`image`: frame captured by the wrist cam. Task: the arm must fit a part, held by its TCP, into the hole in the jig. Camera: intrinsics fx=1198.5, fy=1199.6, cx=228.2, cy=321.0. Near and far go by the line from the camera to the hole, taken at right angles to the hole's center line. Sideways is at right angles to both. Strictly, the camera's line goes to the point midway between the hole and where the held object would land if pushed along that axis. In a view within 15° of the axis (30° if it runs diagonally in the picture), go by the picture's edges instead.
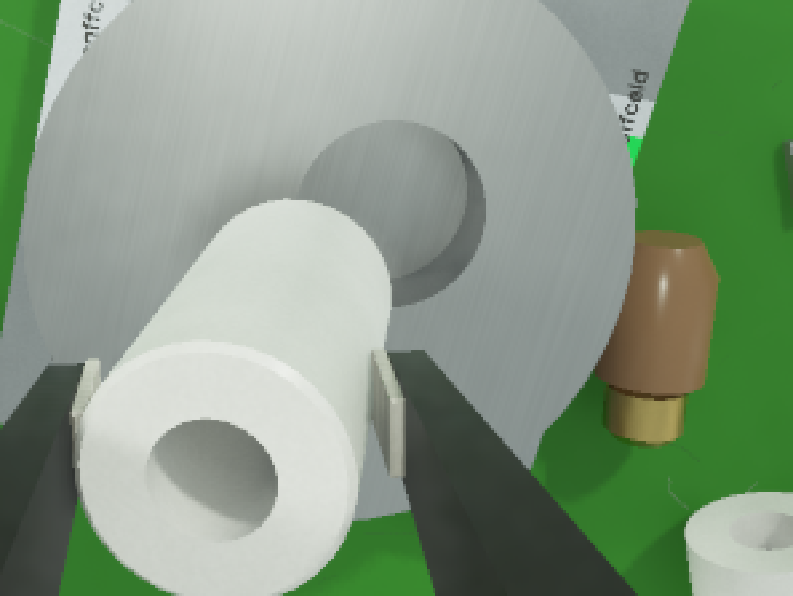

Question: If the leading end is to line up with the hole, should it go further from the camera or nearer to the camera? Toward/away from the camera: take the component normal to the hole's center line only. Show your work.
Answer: Leading end at (293, 295), hole at (390, 216)
Gap along the axis ≈ 13.5 mm
Pushed straight in, it lands at (288, 273)
Its miss has a component of 17.1 px further from the camera
Scale that way ≈ 5.43 px/mm
Offset = 17.1 / 5.43 = 3.1 mm
Final answer: nearer
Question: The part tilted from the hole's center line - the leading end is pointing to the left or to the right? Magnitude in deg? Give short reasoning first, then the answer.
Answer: Leading end at (293, 295)
50 mm back along its center line: (242, 409)
If it were straight, that would be at (316, 410)
The difference has a component of 68.3 px to the left
At about 7.72 px/mm, that's 68.3 / 7.72 = 8.8 mm
Its tail end leans asin(8.8 / 50) = 10° that way, so its leading end points to the right
Final answer: right, 10 degrees
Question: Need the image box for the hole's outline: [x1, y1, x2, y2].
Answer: [295, 120, 485, 307]
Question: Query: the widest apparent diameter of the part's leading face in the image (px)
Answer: 195 px
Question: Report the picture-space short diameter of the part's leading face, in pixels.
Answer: 184 px
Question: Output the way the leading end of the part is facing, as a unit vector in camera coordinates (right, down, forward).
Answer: [0.18, -0.31, 0.93]
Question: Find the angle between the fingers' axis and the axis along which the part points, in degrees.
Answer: 11 degrees
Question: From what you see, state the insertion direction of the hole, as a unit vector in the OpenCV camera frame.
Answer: [-0.01, -0.32, 0.95]
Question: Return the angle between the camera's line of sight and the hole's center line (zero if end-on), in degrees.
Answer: 16 degrees
